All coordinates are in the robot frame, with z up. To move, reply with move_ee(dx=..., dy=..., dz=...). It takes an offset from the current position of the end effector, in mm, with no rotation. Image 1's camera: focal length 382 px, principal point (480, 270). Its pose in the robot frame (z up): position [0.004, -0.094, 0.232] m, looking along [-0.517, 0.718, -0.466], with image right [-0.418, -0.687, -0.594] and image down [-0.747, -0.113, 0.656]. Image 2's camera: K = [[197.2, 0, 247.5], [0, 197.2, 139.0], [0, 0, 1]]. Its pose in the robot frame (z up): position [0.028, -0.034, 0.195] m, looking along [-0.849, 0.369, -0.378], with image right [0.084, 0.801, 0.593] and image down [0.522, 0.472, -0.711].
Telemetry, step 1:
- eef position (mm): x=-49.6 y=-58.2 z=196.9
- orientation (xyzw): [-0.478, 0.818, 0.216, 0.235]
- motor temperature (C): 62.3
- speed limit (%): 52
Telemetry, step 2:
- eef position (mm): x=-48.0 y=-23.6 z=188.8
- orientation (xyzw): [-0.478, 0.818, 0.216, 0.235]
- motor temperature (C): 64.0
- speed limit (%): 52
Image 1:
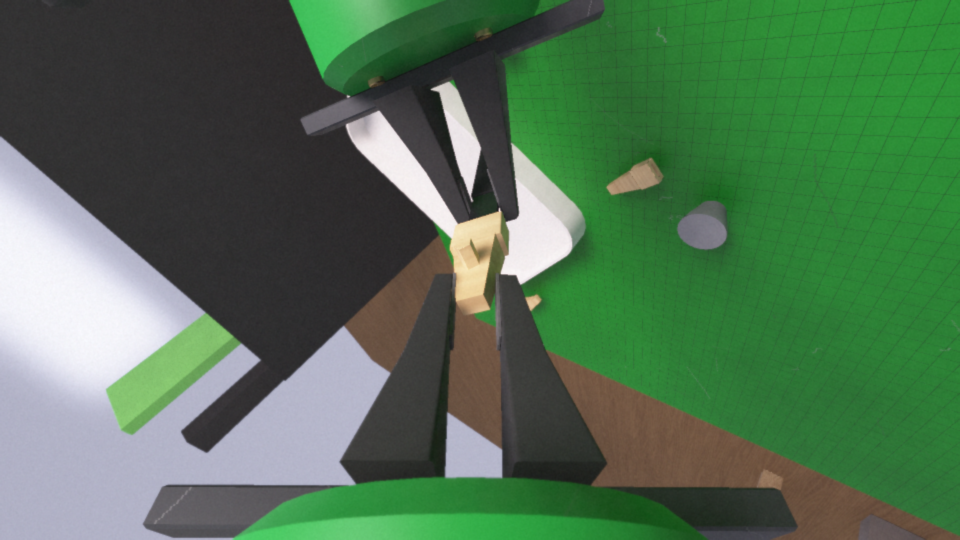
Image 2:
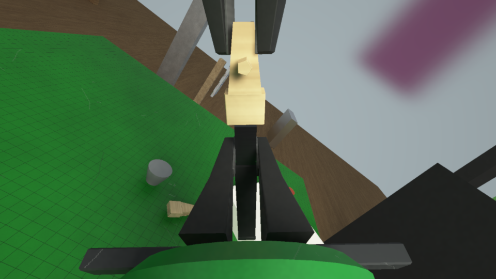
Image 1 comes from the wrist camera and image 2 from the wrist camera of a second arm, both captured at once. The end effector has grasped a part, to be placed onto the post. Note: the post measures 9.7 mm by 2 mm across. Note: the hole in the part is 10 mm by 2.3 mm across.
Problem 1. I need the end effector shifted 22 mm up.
move_ee(dx=0.0, dy=0.0, dz=22.0)

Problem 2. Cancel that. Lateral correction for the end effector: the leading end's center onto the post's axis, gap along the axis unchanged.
move_ee(dx=0.0, dy=0.0, dz=0.0)
